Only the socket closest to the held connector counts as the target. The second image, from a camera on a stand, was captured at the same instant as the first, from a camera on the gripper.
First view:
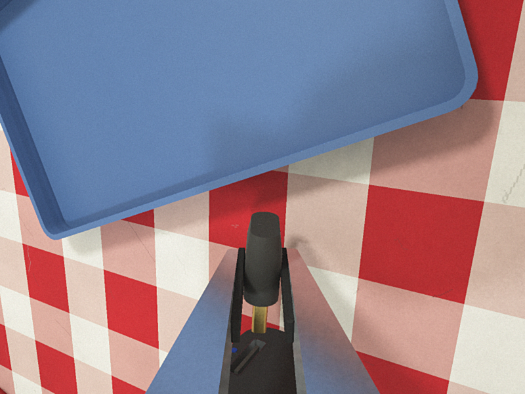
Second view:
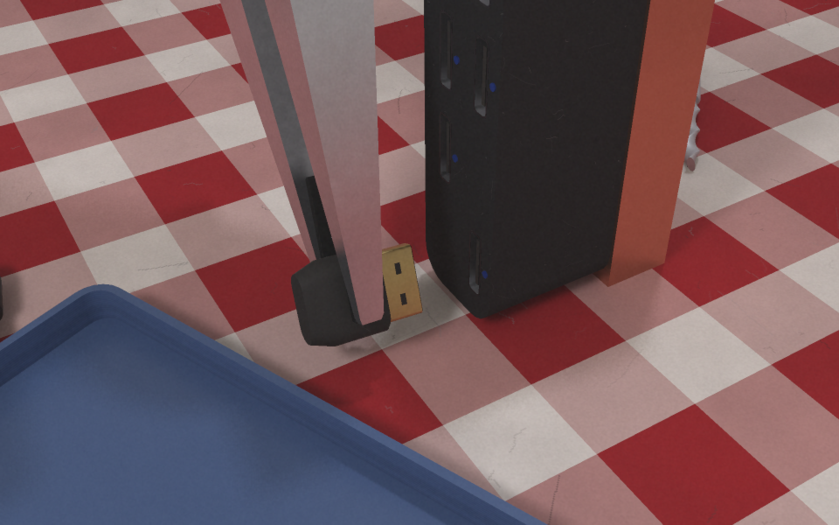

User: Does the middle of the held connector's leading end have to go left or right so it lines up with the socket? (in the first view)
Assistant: Left

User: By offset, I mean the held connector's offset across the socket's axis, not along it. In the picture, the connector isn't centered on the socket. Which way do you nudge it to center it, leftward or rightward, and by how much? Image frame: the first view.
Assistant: Leftward, 3.1 mm

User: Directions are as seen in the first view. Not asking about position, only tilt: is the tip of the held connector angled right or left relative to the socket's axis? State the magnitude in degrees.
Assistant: 1° left

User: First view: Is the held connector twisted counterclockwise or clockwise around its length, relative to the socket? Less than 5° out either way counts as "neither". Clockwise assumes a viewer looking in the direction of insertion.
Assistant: Counterclockwise

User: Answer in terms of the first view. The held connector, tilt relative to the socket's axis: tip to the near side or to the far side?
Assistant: Far side

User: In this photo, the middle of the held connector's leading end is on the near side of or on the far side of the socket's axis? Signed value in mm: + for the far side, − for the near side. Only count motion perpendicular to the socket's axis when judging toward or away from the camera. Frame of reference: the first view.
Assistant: -1.4

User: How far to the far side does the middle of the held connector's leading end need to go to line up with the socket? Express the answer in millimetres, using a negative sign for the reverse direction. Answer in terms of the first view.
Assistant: 1.4
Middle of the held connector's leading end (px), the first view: (259, 314)
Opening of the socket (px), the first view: (247, 355)
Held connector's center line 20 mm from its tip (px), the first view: (262, 257)
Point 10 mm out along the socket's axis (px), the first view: (248, 329)
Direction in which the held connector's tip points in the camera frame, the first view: [-0.06, 0.93, 0.35]
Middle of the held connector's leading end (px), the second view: (414, 277)
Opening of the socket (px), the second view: (474, 263)
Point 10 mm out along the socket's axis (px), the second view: (442, 276)
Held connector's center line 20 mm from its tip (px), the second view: (342, 298)
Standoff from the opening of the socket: 16.4 mm
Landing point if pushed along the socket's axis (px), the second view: (467, 257)
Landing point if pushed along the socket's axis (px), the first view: (257, 358)
